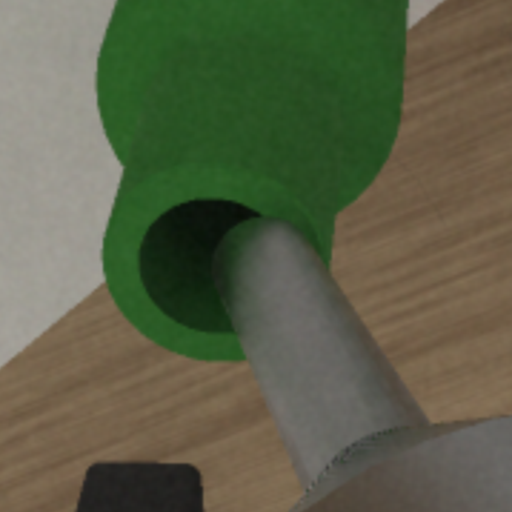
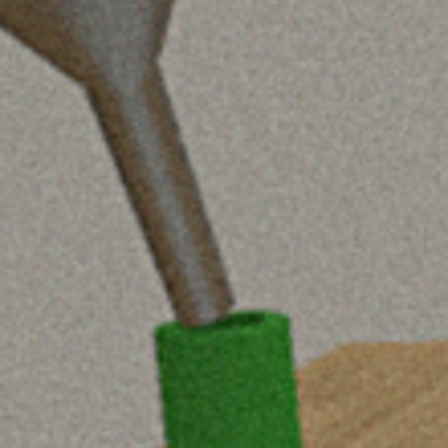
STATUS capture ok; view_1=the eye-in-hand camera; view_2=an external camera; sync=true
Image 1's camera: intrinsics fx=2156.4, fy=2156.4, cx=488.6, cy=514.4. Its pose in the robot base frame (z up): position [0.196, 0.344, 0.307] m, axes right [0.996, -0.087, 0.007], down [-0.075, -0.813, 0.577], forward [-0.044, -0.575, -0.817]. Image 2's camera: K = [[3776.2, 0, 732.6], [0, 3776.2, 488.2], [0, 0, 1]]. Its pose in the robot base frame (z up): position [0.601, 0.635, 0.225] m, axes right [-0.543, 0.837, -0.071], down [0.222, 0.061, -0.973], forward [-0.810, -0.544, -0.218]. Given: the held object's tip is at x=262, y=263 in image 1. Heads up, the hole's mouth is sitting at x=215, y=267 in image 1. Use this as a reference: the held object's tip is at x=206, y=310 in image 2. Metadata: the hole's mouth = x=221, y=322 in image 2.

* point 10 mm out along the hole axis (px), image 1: x=204, y=320
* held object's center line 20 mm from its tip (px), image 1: x=319, y=368
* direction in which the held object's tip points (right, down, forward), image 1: [-0.32, -0.54, 0.78]
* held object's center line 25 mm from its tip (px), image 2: x=153, y=165
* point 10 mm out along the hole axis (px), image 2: x=214, y=258
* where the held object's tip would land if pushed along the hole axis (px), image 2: x=208, y=328
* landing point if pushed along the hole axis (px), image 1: x=264, y=248
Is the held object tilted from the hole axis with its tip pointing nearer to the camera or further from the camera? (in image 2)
further
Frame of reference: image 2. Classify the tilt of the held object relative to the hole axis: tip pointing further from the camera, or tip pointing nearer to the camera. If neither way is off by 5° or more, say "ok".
further
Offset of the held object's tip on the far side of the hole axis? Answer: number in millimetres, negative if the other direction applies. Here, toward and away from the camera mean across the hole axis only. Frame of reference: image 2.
-4.7
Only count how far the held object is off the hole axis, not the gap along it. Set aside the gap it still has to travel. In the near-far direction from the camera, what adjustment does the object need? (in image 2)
Move it farther from the camera.
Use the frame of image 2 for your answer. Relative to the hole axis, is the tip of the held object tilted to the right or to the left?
right
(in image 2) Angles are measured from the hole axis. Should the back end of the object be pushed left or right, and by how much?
Right, 13°
